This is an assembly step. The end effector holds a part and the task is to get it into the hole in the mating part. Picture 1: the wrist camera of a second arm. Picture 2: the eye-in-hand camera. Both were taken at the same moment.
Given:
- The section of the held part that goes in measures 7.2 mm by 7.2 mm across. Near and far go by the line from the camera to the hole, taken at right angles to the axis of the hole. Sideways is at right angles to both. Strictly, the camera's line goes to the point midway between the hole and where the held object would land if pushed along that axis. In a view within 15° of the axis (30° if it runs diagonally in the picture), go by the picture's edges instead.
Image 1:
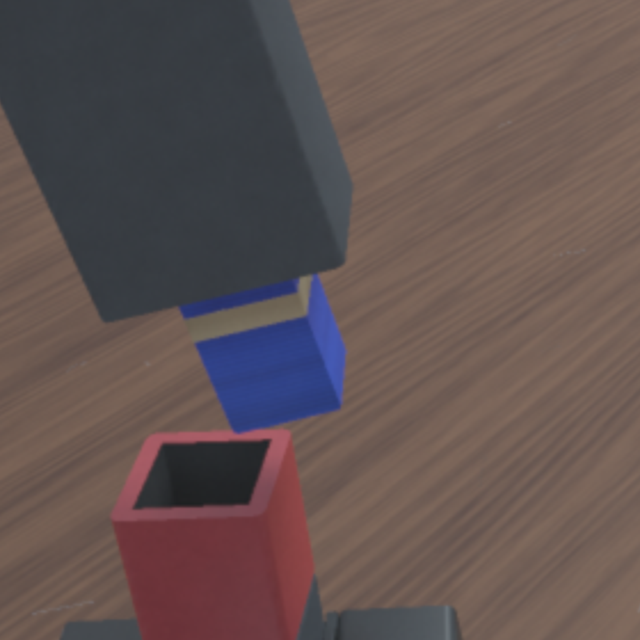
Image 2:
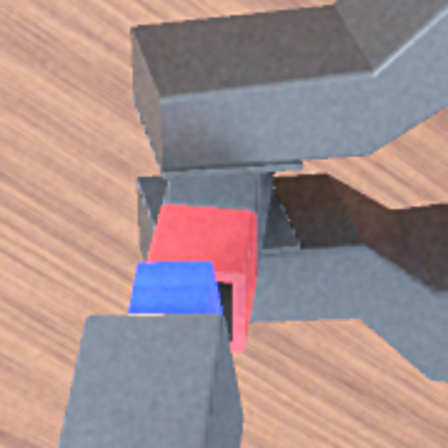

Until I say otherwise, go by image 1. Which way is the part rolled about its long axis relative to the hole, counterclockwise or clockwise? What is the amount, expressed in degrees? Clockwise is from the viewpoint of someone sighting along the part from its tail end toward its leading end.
6 deg counterclockwise

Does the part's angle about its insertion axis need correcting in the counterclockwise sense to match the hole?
No.

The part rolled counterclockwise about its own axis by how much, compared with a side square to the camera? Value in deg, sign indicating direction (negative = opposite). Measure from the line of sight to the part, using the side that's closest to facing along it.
-15

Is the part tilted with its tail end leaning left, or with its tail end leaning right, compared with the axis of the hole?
Left

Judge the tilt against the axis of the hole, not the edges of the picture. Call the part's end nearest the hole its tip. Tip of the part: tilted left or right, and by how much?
Right by 10°
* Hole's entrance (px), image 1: [204, 473]
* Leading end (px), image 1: [293, 394]
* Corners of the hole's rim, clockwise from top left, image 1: [161, 442], [272, 439], [249, 505], [131, 509]
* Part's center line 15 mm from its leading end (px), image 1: [215, 202]
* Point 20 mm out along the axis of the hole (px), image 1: [148, 216]
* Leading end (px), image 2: [181, 287]
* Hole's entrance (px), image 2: [195, 310]
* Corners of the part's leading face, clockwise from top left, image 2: [138, 260], [212, 260], [222, 312], [150, 313]
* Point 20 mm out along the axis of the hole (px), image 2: [170, 427]
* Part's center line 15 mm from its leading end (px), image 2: [163, 396]
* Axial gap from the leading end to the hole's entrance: 6 mm
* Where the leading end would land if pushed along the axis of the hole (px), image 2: [188, 255]
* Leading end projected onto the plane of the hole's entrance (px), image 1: [305, 464]

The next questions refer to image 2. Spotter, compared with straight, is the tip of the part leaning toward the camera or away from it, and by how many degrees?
Toward the camera, 10°

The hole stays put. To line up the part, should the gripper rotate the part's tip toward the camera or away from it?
Rotate the tip 10° away from the camera.
